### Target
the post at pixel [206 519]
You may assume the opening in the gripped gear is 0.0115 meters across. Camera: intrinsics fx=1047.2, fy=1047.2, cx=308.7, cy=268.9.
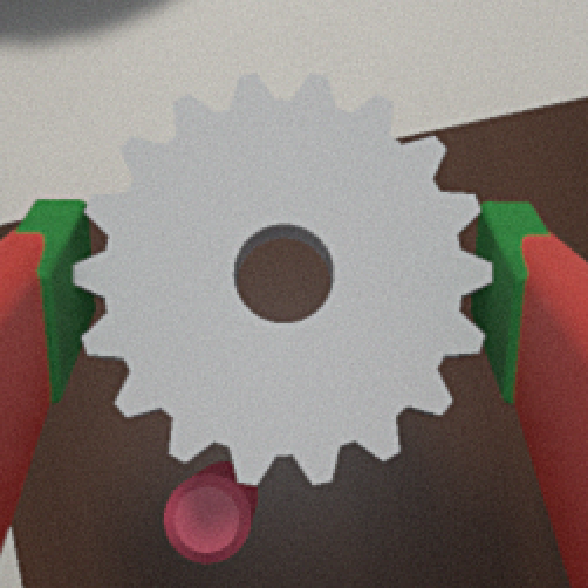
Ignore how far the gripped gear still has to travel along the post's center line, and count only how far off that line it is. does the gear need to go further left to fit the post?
yes

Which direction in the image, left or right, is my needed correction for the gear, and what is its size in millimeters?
Left, 9 mm

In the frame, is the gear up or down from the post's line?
It's up from the line in the frame.

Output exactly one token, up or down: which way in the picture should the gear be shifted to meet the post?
down
